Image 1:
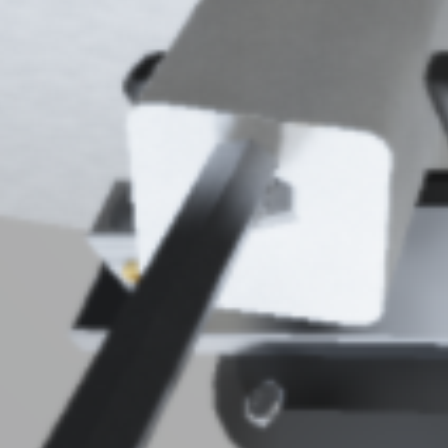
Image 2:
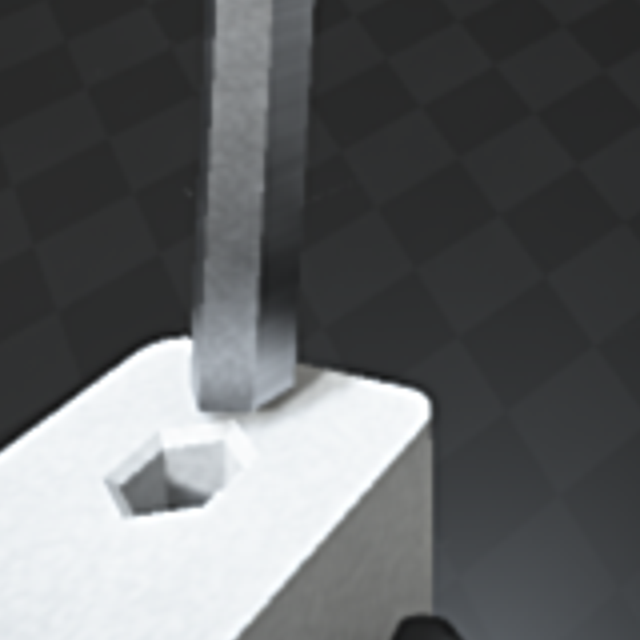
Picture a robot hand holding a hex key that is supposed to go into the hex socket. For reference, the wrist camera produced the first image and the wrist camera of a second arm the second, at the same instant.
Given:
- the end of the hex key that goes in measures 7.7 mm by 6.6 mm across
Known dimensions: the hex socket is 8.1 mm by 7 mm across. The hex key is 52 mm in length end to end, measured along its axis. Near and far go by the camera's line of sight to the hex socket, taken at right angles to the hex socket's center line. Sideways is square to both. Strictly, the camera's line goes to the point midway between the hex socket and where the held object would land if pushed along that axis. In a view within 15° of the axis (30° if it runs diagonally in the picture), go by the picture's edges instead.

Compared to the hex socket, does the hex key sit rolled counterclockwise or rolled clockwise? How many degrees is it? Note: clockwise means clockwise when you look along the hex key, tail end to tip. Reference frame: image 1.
8° clockwise
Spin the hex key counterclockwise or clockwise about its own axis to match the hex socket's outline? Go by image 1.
Counterclockwise
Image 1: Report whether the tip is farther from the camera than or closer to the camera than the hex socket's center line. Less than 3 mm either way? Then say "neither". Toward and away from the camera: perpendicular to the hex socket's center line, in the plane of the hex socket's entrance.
Closer
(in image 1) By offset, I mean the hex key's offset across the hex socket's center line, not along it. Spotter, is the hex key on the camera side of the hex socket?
Yes
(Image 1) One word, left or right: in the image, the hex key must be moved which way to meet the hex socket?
right
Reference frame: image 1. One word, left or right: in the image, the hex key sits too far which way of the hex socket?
left
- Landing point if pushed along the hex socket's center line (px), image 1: [250, 154]
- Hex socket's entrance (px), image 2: [181, 466]
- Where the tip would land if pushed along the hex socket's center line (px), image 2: [242, 404]
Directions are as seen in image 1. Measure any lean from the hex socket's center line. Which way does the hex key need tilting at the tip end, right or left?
Left
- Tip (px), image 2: [241, 391]
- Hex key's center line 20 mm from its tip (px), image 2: [253, 140]
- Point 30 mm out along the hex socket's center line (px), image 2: [164, 73]
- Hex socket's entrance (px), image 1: [257, 199]
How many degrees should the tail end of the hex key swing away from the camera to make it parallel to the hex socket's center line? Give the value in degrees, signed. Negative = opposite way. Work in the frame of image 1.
6
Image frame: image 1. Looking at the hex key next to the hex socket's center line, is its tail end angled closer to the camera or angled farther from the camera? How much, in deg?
6° closer
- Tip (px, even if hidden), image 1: [246, 163]
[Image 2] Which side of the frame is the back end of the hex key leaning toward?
Right
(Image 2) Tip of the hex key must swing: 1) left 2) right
2
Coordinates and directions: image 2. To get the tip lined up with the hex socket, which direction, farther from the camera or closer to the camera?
Closer
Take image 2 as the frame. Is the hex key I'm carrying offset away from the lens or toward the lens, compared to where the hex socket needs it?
It's offset away from the lens.
